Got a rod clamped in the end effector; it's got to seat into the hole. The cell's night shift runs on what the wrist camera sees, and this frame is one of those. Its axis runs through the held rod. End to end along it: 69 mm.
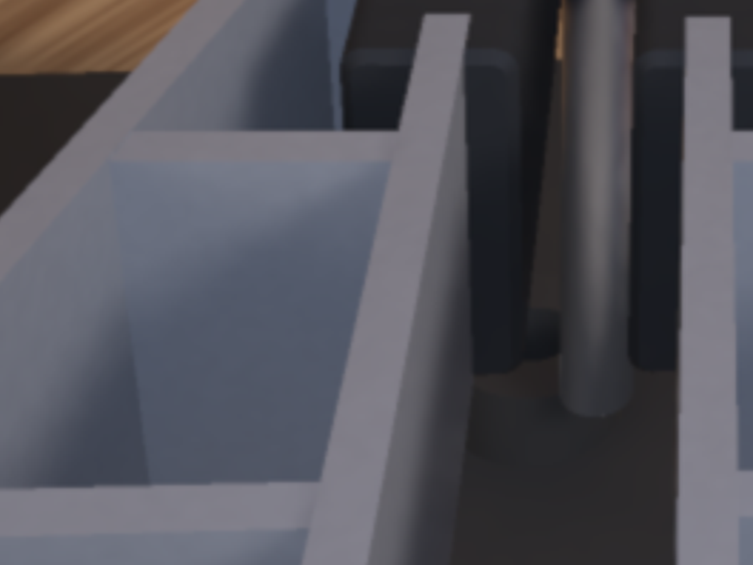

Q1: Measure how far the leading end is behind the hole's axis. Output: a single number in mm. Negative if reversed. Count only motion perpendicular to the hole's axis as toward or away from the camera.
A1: -6.4
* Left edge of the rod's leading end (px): (566, 398)
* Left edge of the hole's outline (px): (495, 335)
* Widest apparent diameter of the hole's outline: 79 px
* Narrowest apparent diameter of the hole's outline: 53 px
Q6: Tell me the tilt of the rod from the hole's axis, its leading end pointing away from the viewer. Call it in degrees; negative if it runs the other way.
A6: -2
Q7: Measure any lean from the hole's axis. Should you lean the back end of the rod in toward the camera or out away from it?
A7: toward
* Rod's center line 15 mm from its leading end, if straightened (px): (598, 214)
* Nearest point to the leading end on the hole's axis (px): (535, 331)
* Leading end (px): (596, 396)
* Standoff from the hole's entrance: 0.2 mm
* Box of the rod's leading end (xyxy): [566, 377, 625, 417]
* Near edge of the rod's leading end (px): (596, 417)
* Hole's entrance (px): (535, 333)
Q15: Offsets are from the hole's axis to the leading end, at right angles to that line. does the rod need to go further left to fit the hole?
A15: yes
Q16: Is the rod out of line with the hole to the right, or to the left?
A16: right
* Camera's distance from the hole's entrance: 15.0 cm
